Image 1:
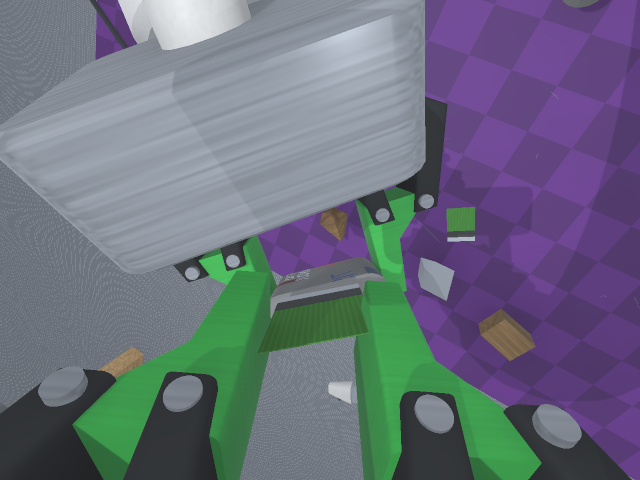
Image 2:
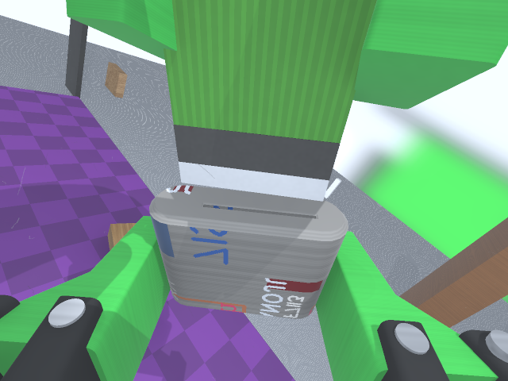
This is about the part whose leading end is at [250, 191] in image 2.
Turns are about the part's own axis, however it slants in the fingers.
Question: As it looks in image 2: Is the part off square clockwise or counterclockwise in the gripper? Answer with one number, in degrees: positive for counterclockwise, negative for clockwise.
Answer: +15.7

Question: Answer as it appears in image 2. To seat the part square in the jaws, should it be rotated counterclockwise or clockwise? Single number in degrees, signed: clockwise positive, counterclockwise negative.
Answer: +15.7

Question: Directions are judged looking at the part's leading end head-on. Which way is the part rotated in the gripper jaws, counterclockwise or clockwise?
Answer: clockwise

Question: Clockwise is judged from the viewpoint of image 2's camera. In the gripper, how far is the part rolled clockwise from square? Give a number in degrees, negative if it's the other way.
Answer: -15.7

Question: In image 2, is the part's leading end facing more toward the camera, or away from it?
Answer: away

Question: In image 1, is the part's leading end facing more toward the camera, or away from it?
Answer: away
